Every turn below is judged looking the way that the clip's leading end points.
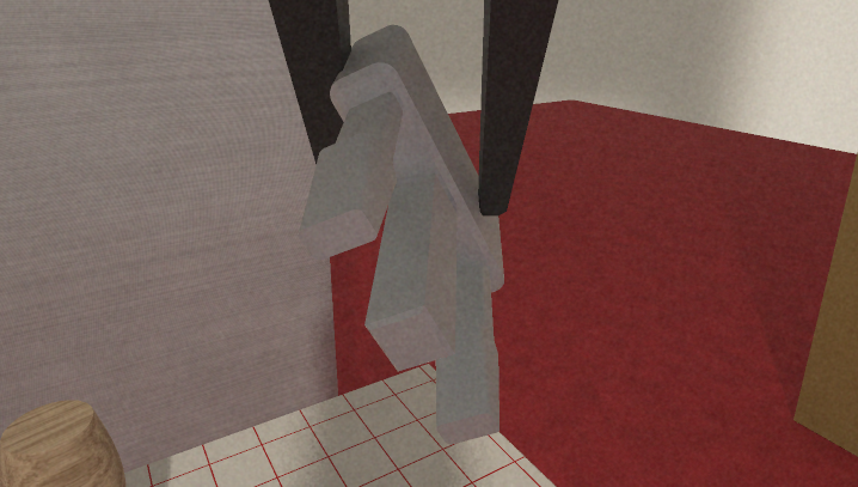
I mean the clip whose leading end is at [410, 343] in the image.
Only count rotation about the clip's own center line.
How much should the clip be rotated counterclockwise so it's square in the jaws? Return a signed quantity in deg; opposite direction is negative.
+25
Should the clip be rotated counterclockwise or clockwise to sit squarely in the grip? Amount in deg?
counterclockwise, 25°
